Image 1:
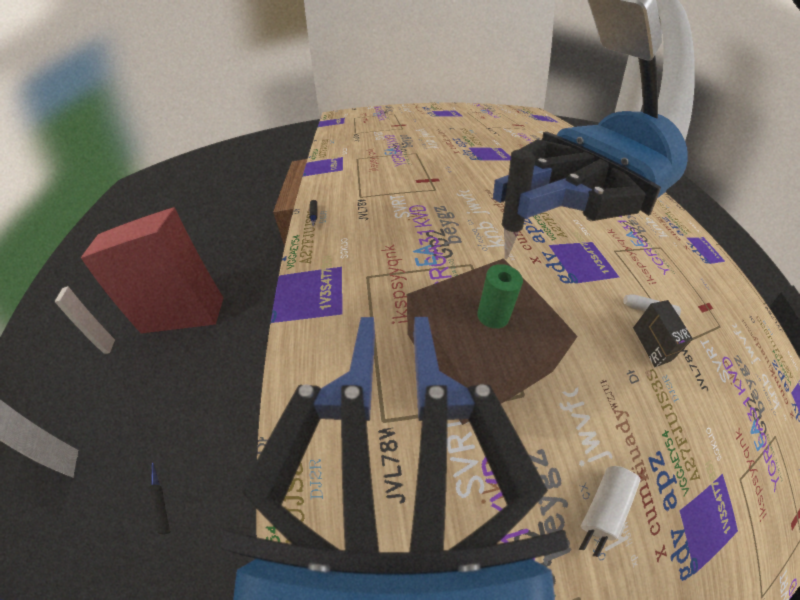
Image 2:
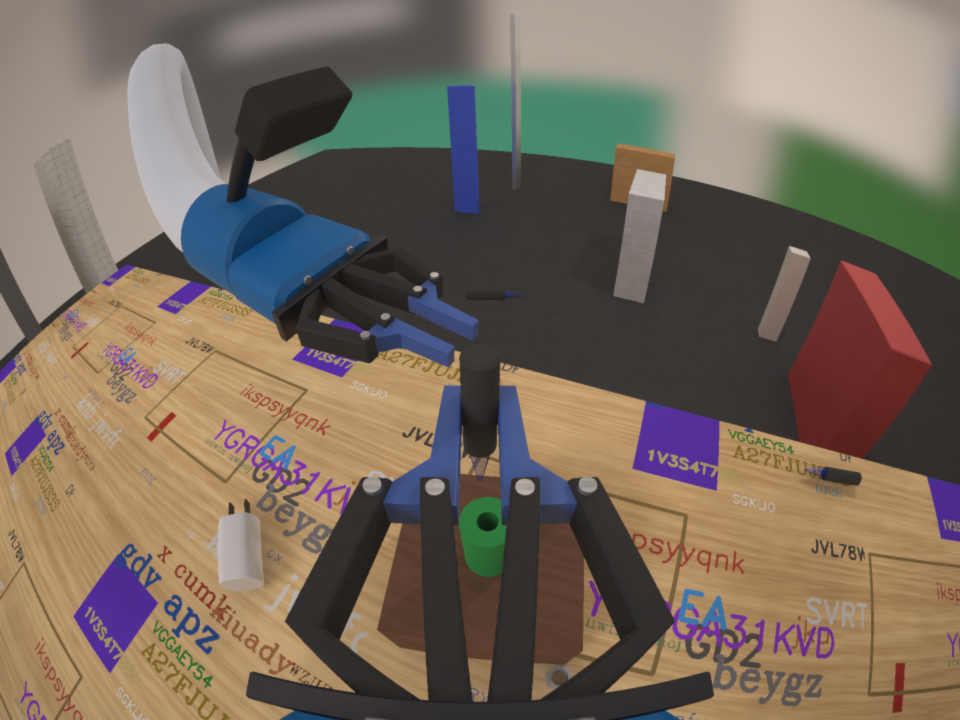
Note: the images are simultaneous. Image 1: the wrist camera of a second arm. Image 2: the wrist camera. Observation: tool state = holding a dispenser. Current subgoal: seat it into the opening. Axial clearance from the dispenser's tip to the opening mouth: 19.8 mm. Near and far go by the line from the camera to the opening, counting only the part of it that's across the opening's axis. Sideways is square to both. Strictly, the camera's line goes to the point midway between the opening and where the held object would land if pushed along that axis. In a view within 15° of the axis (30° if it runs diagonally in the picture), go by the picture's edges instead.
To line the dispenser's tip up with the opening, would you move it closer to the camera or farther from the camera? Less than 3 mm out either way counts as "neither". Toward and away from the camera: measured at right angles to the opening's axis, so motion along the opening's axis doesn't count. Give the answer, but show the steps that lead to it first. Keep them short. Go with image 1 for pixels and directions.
Image 1: tip at (505, 258), opening at (504, 277)
Image 2: tip at (479, 479), opening at (487, 521)
Let g be the gap along the axis, d the offset away from image 1's camera, and s the offset to the right in image 1
s ≈ -2.2 mm
In image 1 it looks 9.7 mm out along the axis: 0.75 g + 0.67 d + 0.01 s = 9.7
In image 2 it looks 15.5 mm out along the axis: 0.44 g - 0.76 d - 0.48 s = 15.5
Solving: g = 19.7 mm, d = -7.6 mm
=> Farther
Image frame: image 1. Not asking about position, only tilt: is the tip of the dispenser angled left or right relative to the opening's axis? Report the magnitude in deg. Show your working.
Tip at (505, 258)
50 mm back along its center line: (520, 172)
If it were straight, that would be at (525, 173)
The difference has a component of 4.3 px left
At about 2.24 px/mm, that's 4.3 / 2.24 = 1.9 mm
Its top leans asin(1.9 / 50) = 2° that way, so its tip points right
=> Right, 2°
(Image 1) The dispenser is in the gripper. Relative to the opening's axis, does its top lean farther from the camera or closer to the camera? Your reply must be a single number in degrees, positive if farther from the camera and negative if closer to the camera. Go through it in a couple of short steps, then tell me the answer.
If it were straight, the dispenser would be seen about 52° from end-on
It's seen about 52° from end-on
Its top leans 52 - 52 = 0°
=> 0
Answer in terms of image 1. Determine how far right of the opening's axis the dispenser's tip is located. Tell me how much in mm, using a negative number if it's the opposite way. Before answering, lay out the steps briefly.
Tip at (505, 258), opening at (504, 277)
Gap along the axis ≈ 19.8 mm
Pushed straight in, it lands at (499, 284)
Its miss has a component of 3.8 px left
Scale that way ≈ 1.68 px/mm
Offset = 3.8 / 1.68 = 2.3 mm
=> -2.3
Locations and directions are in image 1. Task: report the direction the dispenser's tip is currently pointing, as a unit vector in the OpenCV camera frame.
[0.08, 0.68, 0.73]
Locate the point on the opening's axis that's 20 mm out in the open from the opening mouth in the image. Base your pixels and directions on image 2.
(486, 497)
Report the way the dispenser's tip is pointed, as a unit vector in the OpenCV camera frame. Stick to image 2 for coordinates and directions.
[0.00, 0.76, 0.65]
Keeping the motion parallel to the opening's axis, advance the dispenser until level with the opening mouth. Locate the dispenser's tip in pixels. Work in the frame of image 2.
(481, 505)
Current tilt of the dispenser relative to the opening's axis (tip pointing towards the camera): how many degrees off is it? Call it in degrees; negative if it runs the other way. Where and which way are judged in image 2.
+1
